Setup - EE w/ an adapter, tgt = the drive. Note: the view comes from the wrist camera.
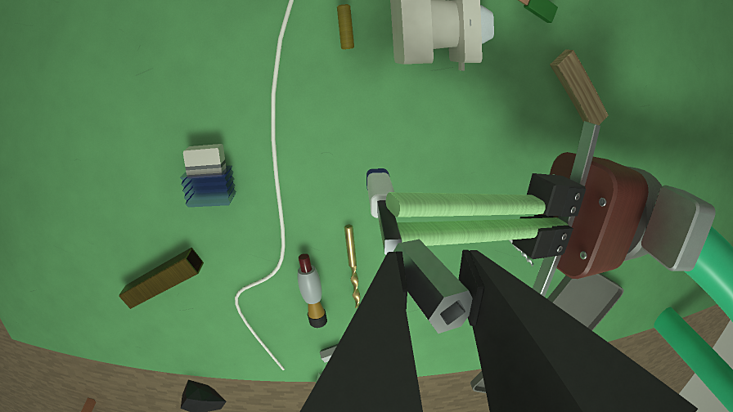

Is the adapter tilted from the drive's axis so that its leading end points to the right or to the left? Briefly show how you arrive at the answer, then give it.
Leading end at (407, 257)
30 mm back along its center line: (451, 310)
If it were straight, that would be at (423, 315)
The difference has a component of 28.7 px to the right
At about 3.55 px/mm, that's 28.7 / 3.55 = 8.1 mm
Its tail end leans asin(8.1 / 30) = 16° that way, so its leading end points to the left
Answer: Left

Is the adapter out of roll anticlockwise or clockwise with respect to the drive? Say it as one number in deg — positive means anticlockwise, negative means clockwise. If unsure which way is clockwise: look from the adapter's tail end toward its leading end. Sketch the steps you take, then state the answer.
Across its leading end, its midline runs from (391, 269) to (423, 246)
Matched to the drive, that would run from (389, 261) to (425, 253)
So it's rolled about 29° anticlockwise
Answer: +29
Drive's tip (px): (393, 246)
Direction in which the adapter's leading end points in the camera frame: [-0.33, -0.39, 0.86]
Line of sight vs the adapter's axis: 41°
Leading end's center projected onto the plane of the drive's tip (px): (403, 244)
